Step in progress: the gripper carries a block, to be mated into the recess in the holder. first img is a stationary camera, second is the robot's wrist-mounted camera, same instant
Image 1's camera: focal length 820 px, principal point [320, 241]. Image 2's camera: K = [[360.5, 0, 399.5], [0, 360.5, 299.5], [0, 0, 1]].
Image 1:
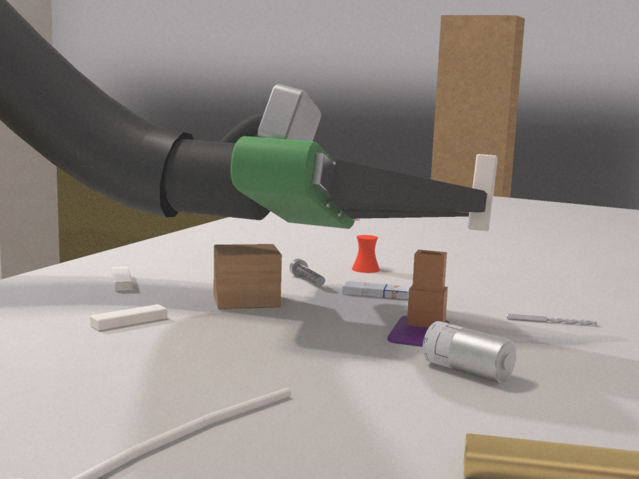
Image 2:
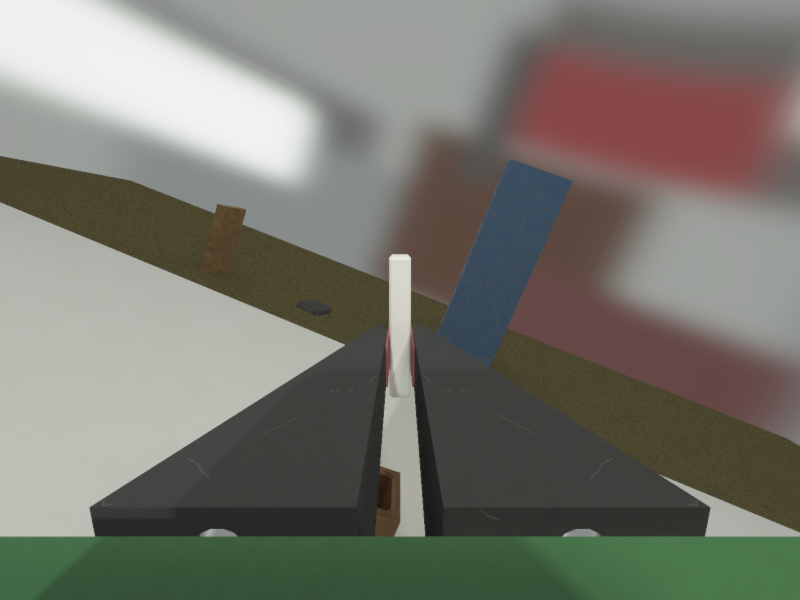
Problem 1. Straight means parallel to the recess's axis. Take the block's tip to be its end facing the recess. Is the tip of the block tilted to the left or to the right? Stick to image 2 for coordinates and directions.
The tip is tilted to the right.
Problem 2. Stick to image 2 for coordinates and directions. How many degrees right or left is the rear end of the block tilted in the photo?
20.0° left.
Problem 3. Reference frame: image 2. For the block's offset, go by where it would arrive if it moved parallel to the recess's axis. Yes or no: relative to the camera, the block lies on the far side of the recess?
Yes
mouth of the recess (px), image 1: [430, 252]
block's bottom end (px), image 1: [478, 229]
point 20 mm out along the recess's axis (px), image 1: [432, 224]
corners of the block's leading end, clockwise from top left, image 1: [468, 227], [487, 229], [487, 231], [469, 229]
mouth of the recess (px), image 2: [379, 487]
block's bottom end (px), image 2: [400, 389]
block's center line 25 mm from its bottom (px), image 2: [400, 327]
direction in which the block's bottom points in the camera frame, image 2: [0.00, 0.98, 0.20]
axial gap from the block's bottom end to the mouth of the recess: 19.0 mm
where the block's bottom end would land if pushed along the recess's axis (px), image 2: [383, 431]
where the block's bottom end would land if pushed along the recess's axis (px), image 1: [476, 256]
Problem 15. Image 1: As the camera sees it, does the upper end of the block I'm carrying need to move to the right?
No
